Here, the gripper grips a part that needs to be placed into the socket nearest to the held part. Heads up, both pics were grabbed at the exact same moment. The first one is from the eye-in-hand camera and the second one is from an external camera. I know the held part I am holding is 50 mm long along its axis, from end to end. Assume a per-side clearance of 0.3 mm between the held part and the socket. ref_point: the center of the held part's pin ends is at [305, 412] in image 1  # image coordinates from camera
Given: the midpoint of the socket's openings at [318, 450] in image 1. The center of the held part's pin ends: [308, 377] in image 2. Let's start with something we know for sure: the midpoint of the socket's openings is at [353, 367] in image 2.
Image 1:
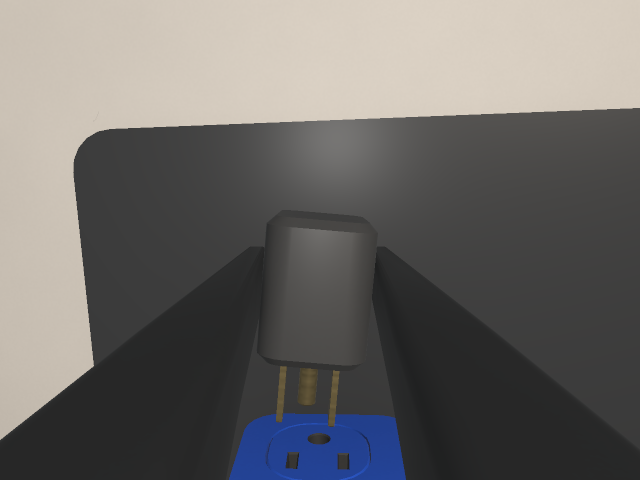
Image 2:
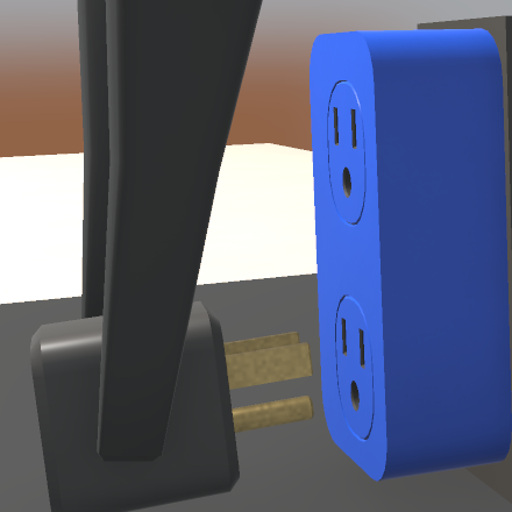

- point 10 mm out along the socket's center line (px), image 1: [318, 413]
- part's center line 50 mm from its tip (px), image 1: [322, 217]
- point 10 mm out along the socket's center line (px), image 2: [305, 373]
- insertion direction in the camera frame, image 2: [0.92, -0.06, 0.38]
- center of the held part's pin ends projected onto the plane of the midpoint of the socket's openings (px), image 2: [358, 371]
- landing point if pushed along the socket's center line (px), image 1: [305, 449]
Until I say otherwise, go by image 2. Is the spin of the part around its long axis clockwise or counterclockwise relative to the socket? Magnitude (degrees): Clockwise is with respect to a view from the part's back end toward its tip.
counterclockwise, 2°
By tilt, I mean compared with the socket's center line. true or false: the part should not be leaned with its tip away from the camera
false
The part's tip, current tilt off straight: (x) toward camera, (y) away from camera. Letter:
x
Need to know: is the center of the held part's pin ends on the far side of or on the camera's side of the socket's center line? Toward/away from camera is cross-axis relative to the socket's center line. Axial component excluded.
camera's side
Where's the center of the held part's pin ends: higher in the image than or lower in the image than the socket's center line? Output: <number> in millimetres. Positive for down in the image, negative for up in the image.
1.0
